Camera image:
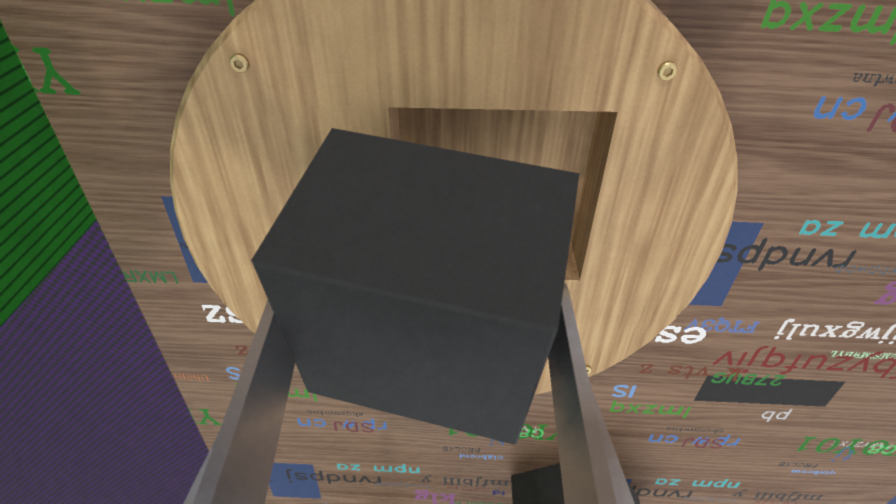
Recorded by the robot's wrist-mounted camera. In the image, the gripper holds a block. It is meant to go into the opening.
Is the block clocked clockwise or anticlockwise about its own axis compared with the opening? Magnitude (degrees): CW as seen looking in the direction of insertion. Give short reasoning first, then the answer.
Across its leading end, its midline runs from (350,210) to (553,252)
Matched to the opening, that would run from (351,214) to (554,249)
So it's rolled about 3° clockwise
Answer: Clockwise, 3°
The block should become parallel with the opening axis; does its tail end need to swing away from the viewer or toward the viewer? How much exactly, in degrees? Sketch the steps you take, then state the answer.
Leading end at (449,231)
30 mm back along its center line: (419,320)
If it were straight, that would be at (445,308)
The difference has a component of 15.4 px away from the viewer
At about 2.89 px/mm, that's 15.4 / 2.89 = 5.3 mm
Its tail end leans asin(5.3 / 30) = 10° that way, so its leading end points toward the viewer
Answer: Toward, 10°
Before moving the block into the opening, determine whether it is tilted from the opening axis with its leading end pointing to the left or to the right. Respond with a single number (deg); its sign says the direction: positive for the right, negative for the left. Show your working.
Leading end at (449,231)
30 mm back along its center line: (419,320)
If it were straight, that would be at (445,308)
The difference has a component of 27.2 px to the left
At about 4.15 px/mm, that's 27.2 / 4.15 = 6.6 mm
Its tail end leans asin(6.6 / 30) = 13° that way, so its leading end points to the right
Answer: 13
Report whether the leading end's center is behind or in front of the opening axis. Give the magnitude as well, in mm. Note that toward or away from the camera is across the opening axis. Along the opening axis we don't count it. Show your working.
Leading end at (449,231), opening at (495,203)
Gap along the axis ≈ 19.2 mm
Pushed straight in, it lands at (451,192)
Its miss has a component of 11.8 px toward the viewer
Scale that way ≈ 2.69 px/mm
Offset = 11.8 / 2.69 = 4.4 mm
Answer: In front, 4.4 mm
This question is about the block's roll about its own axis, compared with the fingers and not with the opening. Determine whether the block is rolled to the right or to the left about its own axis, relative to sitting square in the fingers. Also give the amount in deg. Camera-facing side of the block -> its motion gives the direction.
Right, 1°
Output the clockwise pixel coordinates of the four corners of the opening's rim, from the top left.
(388,107), (617,111), (579,280), (400,275)
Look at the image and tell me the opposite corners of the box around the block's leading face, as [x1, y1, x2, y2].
[336, 128, 576, 310]
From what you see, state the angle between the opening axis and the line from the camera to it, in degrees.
35°
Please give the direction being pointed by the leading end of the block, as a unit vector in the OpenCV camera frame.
[0.24, -0.75, 0.61]
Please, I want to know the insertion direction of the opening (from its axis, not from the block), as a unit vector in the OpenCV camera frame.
[0.03, -0.64, 0.77]
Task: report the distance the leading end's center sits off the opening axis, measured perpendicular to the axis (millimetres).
14.3 mm
